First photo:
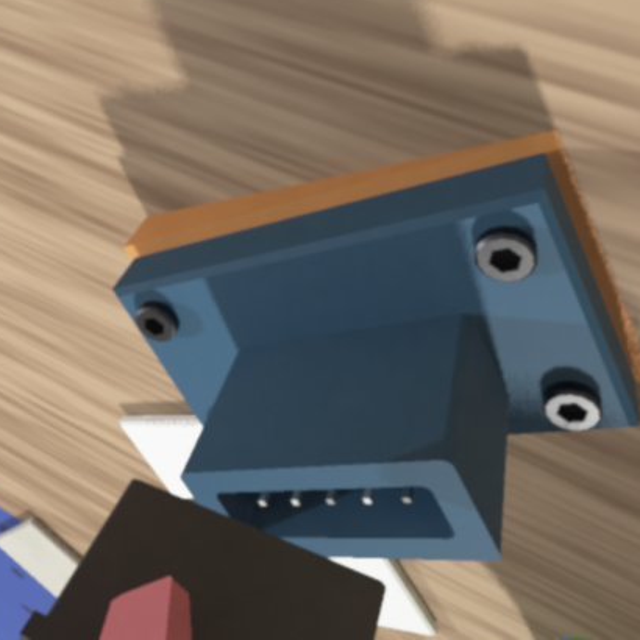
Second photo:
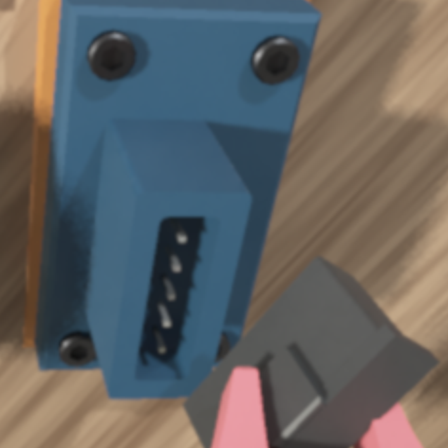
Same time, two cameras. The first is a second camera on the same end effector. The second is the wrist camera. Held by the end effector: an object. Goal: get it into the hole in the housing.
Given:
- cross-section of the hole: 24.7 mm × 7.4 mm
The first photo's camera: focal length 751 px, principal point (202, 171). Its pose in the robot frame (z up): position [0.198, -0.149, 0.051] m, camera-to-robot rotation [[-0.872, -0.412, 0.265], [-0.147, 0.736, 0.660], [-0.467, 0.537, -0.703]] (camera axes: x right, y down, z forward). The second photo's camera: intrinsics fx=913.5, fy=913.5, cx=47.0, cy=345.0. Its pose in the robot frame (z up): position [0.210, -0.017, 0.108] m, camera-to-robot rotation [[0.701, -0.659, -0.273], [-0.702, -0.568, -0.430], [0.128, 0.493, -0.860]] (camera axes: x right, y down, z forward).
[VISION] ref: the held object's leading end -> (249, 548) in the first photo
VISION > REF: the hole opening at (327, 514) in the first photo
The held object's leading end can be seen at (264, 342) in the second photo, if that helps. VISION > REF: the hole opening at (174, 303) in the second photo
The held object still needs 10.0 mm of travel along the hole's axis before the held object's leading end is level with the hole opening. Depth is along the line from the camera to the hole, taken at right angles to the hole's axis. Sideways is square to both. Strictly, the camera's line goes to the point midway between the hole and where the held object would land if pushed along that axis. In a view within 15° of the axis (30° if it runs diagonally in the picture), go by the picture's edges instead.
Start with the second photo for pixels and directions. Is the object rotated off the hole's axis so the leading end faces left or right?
left
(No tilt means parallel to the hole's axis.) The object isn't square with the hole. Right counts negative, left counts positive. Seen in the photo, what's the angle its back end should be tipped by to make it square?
4°
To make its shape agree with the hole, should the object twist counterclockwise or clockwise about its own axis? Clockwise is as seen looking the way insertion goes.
counterclockwise
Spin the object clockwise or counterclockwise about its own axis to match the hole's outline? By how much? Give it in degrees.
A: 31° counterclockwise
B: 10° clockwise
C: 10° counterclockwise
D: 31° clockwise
A
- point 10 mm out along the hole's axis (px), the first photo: (301, 607)
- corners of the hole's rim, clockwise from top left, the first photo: (213, 492), (429, 485), (458, 539), (243, 537)
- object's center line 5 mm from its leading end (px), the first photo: (228, 597)
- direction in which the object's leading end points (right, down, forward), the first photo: [0.41, -0.44, 0.80]
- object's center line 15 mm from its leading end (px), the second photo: (321, 428)
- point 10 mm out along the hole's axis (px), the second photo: (194, 353)
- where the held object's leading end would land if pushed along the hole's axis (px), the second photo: (240, 294)
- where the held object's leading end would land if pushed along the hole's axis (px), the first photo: (280, 458)
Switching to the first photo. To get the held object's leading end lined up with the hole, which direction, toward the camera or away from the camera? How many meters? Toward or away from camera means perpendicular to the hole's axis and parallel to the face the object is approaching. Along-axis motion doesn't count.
away, 0.0058 m
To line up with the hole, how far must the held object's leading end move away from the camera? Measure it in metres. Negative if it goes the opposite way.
+0.0058
